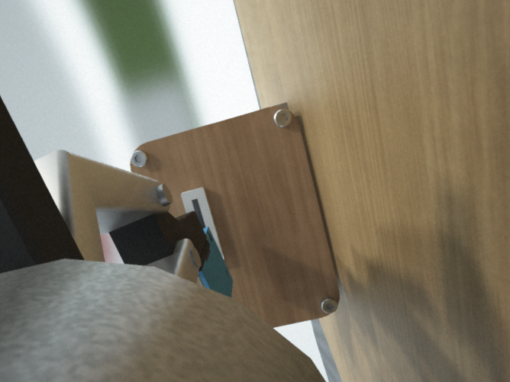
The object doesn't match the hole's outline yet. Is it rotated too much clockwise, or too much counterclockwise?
It's rotated too much counterclockwise.
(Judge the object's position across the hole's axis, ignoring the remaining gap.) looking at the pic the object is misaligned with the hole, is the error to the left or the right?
to the right
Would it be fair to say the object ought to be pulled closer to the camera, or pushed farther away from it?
pulled
